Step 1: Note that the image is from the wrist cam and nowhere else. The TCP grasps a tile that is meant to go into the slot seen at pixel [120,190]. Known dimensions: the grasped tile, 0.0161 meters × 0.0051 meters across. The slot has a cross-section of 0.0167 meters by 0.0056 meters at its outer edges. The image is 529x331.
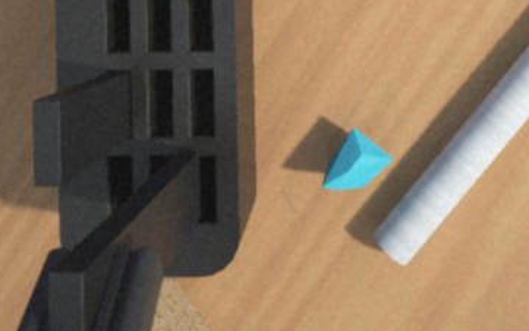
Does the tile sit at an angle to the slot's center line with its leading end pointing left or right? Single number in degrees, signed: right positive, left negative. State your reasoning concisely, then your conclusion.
Leading end at (189,184)
50 mm back along its center line: (123,262)
If it were straight, that would be at (132,262)
The difference has a component of 9.2 px left
At about 5.61 px/mm, that's 9.2 / 5.61 = 1.6 mm
Its rear end leans asin(1.6 / 50) = 2° that way, so its leading end points right
Answer: 2
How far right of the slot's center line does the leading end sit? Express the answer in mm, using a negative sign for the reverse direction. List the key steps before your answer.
Leading end at (189,184), slot at (120,190)
Gap along the axis ≈ 2.2 mm
Pushed straight in, it lands at (191,181)
Its miss has a component of 71.2 px right
Scale that way ≈ 3.94 px/mm
Offset = 71.2 / 3.94 = 18.1 mm
Answer: 18.1
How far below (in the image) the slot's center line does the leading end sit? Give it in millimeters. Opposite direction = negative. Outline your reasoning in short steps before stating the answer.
Leading end at (189,184), slot at (120,190)
Gap along the axis ≈ 2.2 mm
Pushed straight in, it lands at (191,181)
Its miss has a component of 9.8 px up in the image
Scale that way ≈ 4.0 px/mm
Offset = 9.8 / 4.0 = 2.4 mm
Answer: -2.4
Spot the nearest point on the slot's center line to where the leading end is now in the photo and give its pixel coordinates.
(117,192)
